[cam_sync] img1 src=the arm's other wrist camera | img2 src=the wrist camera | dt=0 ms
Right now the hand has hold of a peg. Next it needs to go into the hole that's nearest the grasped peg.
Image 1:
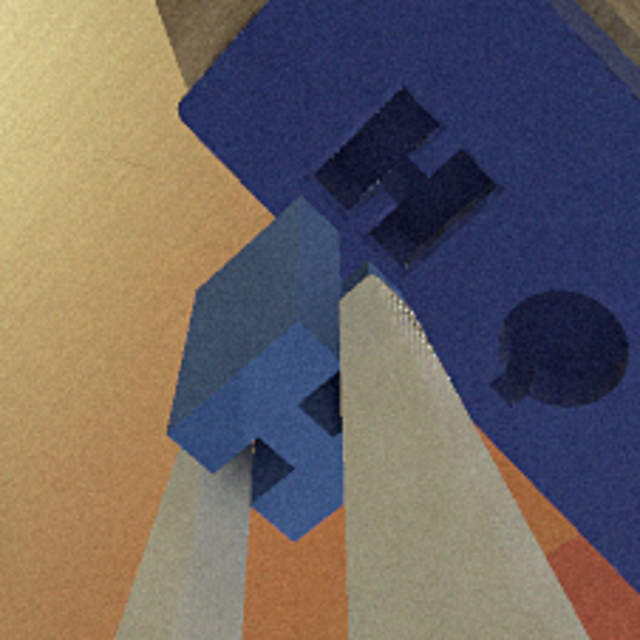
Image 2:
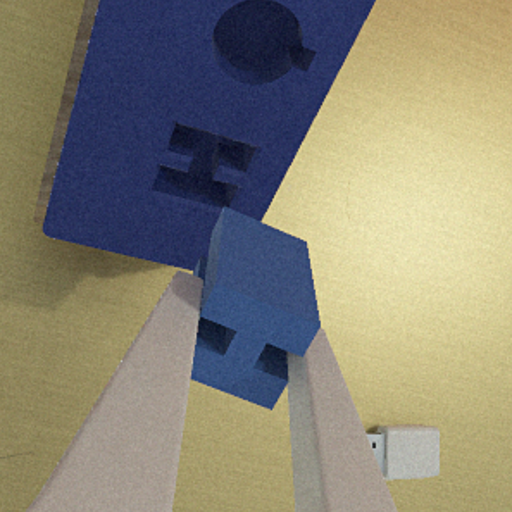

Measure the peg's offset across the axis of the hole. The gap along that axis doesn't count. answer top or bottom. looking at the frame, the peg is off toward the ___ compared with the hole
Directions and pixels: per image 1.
bottom
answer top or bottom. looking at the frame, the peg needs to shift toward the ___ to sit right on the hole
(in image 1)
top
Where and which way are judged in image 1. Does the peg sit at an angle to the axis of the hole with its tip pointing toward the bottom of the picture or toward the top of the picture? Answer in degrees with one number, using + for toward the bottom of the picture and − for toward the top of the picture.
-3
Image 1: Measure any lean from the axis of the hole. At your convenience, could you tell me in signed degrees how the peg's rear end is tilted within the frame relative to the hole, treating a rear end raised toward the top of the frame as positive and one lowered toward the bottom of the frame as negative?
-3°
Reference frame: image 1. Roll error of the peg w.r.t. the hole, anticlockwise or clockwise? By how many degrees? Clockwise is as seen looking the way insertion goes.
clockwise, 3°
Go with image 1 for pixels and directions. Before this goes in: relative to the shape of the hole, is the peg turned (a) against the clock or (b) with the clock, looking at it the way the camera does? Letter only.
b
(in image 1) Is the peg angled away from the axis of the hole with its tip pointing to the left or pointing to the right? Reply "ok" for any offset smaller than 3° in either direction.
left
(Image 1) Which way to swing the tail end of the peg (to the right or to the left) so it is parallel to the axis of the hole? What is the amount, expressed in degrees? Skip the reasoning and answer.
left, 18°
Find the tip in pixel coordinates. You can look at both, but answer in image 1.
[299, 292]
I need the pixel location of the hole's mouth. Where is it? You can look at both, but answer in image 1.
[401, 182]
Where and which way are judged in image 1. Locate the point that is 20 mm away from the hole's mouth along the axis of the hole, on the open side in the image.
[364, 227]
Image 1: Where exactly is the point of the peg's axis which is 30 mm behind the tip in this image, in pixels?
[296, 417]
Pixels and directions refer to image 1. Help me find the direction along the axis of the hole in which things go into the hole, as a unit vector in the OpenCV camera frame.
[0.33, -0.36, 0.87]
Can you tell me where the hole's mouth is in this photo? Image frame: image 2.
[203, 171]
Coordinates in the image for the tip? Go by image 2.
[247, 261]
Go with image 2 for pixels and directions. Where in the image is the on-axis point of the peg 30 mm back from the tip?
[245, 337]
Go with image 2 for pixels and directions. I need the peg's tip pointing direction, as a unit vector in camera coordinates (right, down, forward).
[0.02, -0.42, 0.91]
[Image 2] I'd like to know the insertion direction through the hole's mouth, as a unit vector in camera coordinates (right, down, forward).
[-0.05, -0.68, 0.73]
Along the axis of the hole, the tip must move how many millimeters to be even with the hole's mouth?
28.0 mm
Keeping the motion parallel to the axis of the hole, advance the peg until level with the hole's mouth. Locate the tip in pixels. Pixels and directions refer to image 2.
[239, 181]
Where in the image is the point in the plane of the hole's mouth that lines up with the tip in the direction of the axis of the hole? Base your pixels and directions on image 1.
[358, 222]
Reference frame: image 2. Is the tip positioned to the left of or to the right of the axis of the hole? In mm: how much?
right, 8.5 mm
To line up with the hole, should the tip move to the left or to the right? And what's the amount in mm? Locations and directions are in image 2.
left, 8.5 mm
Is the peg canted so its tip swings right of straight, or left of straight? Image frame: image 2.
Right
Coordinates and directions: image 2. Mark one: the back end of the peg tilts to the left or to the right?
left
